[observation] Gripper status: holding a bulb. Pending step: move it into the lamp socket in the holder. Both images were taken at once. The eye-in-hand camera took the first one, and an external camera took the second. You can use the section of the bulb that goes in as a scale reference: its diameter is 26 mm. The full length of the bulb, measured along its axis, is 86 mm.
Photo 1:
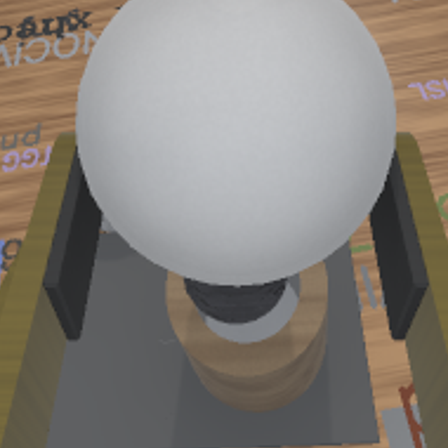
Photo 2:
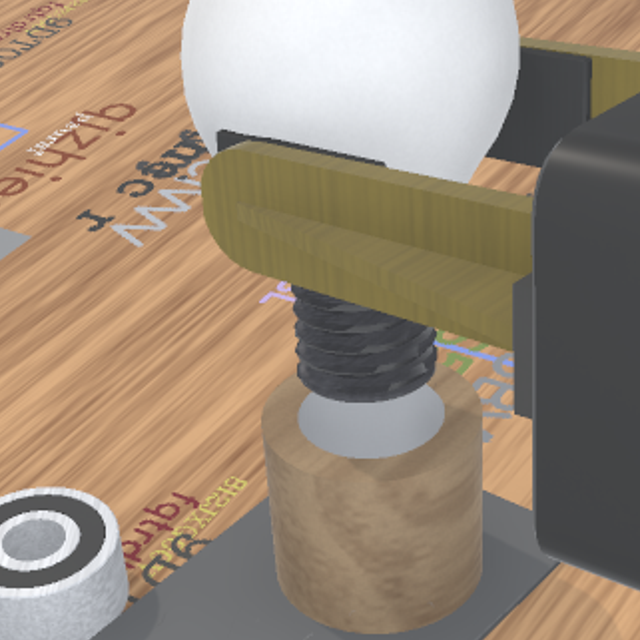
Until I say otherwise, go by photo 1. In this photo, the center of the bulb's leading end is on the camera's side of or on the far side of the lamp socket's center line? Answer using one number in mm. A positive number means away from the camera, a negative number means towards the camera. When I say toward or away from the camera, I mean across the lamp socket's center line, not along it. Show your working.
Photo 1: bottom at (235, 271), lamp socket at (246, 283)
Photo 2: bottom at (367, 372), lamp socket at (371, 413)
Let g be the gap along the axis, d the offset away from photo 1's camera, and s the offset to the right in photo 1
s ≈ -1.8 mm
In photo 1 it looks 3.1 mm out along the axis: 0.35 g + 0.94 d + 0.01 s = 3.1
In photo 2 it looks 7.6 mm out along the axis: 0.81 g + 0.27 d + 0.52 s = 7.6
Solving: g = 10.8 mm, d = -0.7 mm
Answer: -0.7
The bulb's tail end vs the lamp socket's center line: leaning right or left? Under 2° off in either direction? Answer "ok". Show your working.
Bottom at (235, 271)
50 mm back along its center line: (235, 144)
If it were straight, that would be at (210, 164)
The difference has a component of 30.0 px right
At about 5.4 px/mm, that's 30.0 / 5.4 = 5.6 mm
Its tail end leans asin(5.6 / 50) = 6° that way, so its bottom points left
Answer: right
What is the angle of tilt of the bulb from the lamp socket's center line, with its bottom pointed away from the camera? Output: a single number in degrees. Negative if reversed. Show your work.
Bottom at (235, 271)
50 mm back along its center line: (235, 144)
If it were straight, that would be at (210, 164)
The difference has a component of 15.1 px away from the camera
At about 4.73 px/mm, that's 15.1 / 4.73 = 3.2 mm
Its tail end leans asin(3.2 / 50) = 4° that way, so its bottom points towards the camera
Answer: -4
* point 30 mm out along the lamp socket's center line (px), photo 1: (235, 232)
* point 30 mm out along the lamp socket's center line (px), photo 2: (363, 276)
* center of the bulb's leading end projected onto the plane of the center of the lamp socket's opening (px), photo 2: (370, 419)
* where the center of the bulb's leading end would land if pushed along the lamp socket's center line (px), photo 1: (239, 287)
